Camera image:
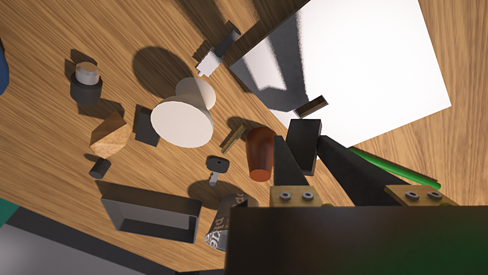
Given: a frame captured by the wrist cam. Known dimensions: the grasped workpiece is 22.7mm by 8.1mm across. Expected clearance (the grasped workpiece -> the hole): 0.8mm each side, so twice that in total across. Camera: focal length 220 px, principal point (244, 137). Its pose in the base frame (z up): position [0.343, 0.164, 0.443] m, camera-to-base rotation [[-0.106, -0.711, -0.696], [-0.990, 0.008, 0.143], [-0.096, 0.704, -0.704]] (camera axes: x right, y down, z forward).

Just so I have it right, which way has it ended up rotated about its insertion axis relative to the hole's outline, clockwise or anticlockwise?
Clockwise
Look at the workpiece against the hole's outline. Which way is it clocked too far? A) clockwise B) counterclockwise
A
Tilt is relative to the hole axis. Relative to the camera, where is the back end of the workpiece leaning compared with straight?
Away from the camera
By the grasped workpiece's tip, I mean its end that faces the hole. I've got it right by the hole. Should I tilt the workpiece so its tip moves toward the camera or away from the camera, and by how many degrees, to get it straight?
Tip away from the camera, 12°
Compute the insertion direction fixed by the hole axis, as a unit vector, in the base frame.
[0.00, 0.00, -1.00]
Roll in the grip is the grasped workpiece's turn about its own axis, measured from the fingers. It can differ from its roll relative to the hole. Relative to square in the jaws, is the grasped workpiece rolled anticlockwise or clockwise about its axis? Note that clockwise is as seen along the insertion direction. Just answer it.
Anticlockwise
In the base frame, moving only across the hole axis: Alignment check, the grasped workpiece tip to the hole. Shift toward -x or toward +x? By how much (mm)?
+x, 2.7 mm
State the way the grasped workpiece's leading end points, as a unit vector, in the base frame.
[0.26, -0.24, -0.94]
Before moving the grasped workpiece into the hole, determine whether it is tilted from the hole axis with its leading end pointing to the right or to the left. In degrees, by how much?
Right, 17°
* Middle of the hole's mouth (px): (310, 107)
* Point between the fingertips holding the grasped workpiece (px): (299, 144)
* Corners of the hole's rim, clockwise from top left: (294, 111), (321, 95), (327, 104), (300, 118)
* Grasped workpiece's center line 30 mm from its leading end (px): (299, 155)
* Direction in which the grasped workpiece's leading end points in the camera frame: [0.30, -0.85, 0.44]
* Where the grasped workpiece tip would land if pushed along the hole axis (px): (304, 110)
